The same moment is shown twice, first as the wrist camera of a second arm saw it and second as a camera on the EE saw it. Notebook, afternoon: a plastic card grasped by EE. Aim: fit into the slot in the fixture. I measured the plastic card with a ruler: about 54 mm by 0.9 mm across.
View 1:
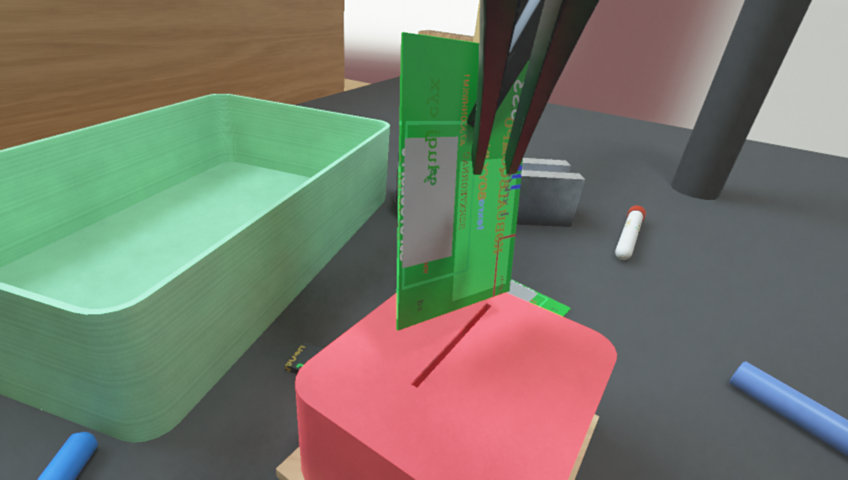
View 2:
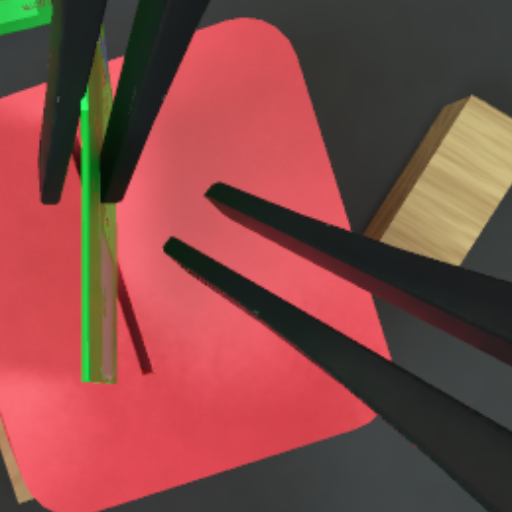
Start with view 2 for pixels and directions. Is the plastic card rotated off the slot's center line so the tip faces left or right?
Right
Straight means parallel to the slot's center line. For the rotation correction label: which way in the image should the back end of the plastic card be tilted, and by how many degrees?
Right, 12°
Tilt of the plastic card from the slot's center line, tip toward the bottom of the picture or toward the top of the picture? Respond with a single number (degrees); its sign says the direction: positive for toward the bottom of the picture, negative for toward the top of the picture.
5
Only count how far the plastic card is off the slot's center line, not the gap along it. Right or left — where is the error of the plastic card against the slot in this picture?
Left
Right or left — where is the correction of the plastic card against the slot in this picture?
Right
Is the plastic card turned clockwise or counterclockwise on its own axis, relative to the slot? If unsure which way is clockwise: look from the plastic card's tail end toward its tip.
Clockwise
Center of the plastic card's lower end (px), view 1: [458, 309]
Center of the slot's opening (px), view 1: [456, 339]
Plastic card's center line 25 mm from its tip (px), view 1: [462, 241]
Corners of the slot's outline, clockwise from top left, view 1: [487, 303], [492, 305], [417, 386], [412, 383]
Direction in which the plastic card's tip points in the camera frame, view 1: [-0.03, 0.95, 0.31]
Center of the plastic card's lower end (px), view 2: [114, 252]
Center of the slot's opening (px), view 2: [110, 253]
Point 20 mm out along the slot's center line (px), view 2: [127, 248]
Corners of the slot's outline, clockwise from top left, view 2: [66, 135], [76, 131], [153, 370], [143, 373]
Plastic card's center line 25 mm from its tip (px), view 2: [109, 232]
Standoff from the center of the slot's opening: 13 mm
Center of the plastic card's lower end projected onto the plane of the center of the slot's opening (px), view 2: [103, 255]
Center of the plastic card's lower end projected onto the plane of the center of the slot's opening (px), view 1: [453, 337]
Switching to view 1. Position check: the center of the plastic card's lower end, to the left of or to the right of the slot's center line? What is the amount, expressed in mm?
Left, 1 mm
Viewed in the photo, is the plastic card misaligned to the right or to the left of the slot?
Left
